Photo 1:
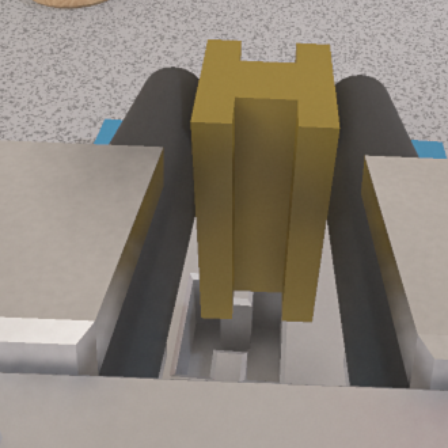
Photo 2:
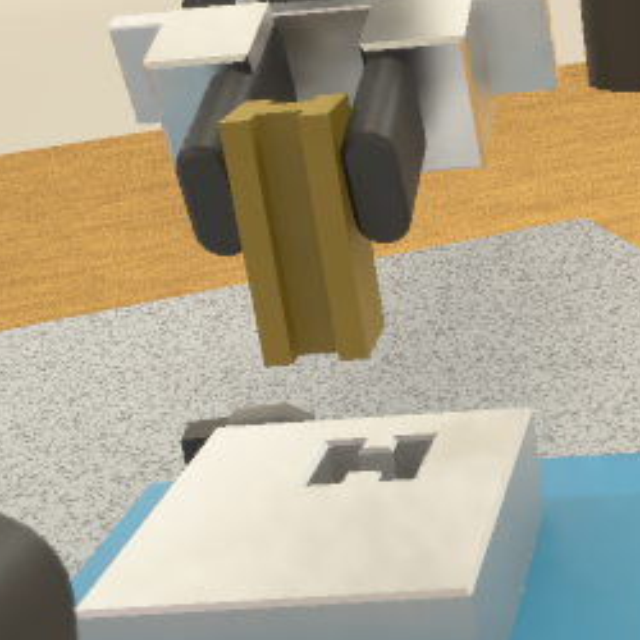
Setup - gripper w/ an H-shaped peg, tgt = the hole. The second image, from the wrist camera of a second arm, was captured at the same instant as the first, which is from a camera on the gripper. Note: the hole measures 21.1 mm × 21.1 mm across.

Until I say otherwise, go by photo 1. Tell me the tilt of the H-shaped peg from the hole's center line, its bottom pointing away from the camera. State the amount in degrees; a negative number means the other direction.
0
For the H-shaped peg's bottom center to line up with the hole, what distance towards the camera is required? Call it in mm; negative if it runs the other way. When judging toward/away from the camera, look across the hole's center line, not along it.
-2.5
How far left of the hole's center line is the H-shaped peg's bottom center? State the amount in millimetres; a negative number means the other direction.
-4.9
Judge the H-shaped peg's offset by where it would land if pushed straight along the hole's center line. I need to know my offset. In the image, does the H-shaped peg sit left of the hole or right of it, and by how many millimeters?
Right of it, 4.9 mm
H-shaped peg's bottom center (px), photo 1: [258, 270]
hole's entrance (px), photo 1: [233, 324]
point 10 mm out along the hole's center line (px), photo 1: [233, 297]
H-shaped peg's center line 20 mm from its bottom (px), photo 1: [262, 199]
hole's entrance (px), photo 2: [368, 459]
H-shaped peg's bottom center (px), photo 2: [326, 346]
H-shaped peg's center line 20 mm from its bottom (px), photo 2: [308, 245]
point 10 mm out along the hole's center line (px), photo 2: [360, 411]
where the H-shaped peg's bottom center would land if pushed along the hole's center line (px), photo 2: [345, 456]
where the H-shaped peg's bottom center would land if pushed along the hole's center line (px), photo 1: [256, 336]
